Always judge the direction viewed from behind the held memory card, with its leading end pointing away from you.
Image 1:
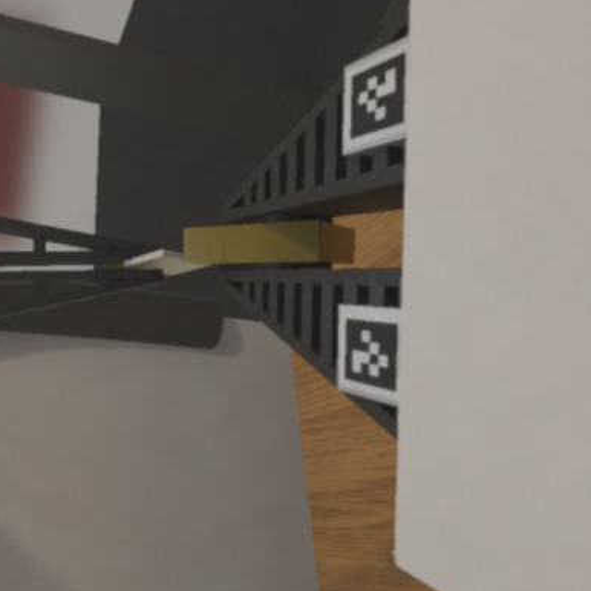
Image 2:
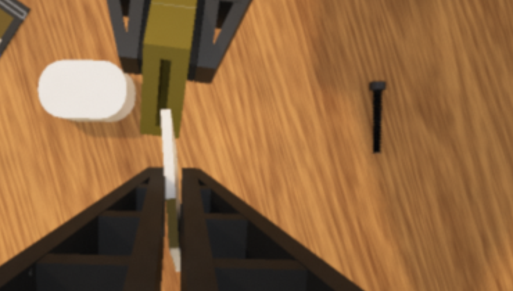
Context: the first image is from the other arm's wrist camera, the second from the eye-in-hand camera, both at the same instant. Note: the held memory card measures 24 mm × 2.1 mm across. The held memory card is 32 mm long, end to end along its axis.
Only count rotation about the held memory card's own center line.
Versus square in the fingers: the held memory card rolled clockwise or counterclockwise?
counterclockwise

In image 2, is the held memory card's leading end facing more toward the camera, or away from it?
away

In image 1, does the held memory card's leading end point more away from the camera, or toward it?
toward
